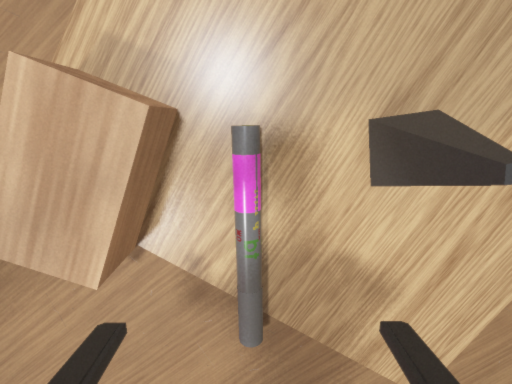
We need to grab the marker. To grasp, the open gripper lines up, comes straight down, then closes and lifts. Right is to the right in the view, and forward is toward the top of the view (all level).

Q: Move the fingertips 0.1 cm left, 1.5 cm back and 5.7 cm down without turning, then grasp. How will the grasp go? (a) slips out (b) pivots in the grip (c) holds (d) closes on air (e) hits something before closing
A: d

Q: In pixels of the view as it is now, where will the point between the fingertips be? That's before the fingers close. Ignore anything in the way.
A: (252, 274)

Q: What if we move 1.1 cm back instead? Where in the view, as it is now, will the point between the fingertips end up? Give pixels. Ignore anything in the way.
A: (253, 352)

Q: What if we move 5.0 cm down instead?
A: (253, 255)

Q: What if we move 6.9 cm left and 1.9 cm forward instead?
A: (33, 275)

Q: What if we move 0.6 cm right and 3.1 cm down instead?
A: (268, 276)
